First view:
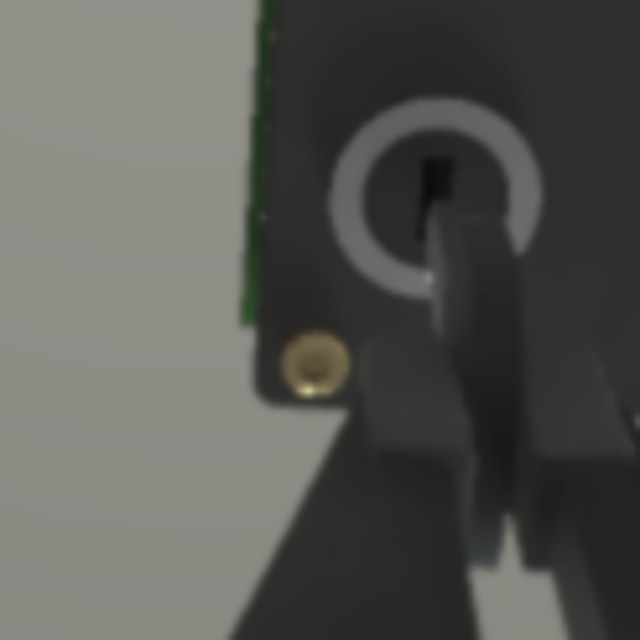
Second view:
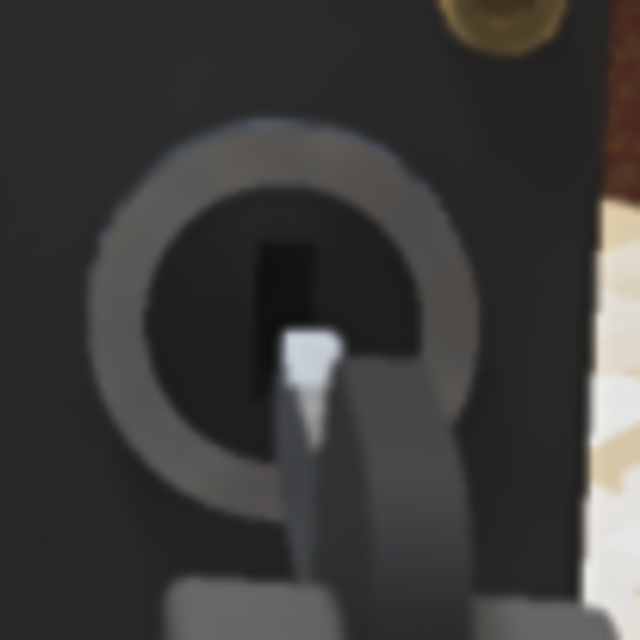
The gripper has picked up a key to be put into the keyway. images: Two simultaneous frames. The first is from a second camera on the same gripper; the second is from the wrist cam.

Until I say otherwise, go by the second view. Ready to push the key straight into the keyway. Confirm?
Yes. It's lined up and straight, so push it straight in.
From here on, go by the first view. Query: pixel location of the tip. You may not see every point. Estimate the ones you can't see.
[440, 232]
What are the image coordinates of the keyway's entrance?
[435, 199]
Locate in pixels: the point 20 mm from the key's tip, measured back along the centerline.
[458, 316]
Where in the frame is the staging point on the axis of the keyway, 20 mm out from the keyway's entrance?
[453, 275]
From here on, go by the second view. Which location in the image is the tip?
[302, 383]
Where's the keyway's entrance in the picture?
[283, 324]
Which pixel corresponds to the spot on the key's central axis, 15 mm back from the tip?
[332, 509]
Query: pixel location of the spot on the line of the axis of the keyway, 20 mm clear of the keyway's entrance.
[318, 479]
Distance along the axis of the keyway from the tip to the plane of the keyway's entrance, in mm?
8.7 mm
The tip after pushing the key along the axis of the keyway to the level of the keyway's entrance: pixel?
[287, 320]
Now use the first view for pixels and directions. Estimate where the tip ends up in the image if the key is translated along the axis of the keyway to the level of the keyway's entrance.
[433, 201]
